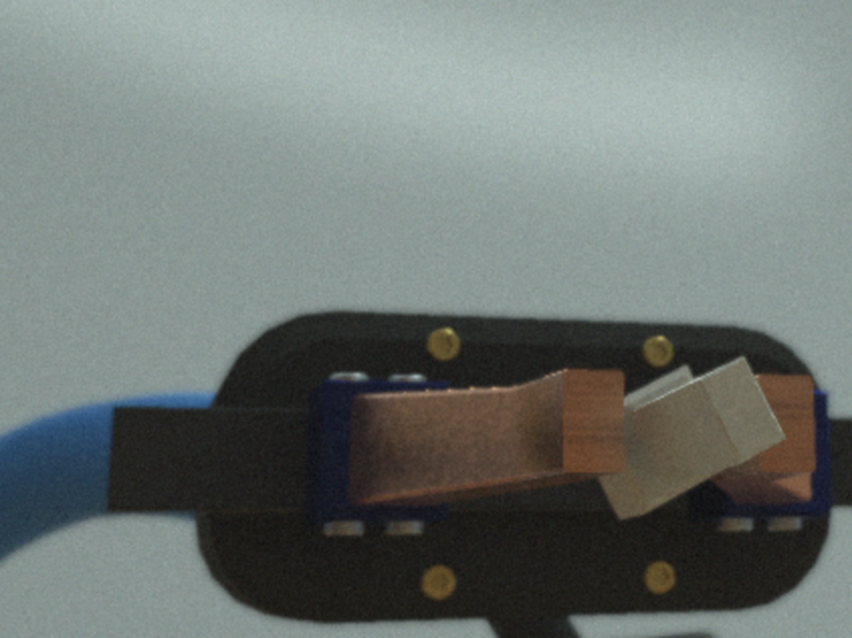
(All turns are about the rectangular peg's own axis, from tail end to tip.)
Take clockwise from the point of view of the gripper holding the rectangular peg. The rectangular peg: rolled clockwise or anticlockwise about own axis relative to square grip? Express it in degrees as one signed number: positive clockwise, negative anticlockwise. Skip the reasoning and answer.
27
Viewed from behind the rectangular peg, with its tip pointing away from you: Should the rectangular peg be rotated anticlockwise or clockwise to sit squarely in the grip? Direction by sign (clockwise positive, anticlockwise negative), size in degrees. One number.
-27
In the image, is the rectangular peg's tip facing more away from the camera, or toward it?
toward
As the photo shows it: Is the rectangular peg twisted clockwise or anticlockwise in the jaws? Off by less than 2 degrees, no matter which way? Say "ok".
anticlockwise
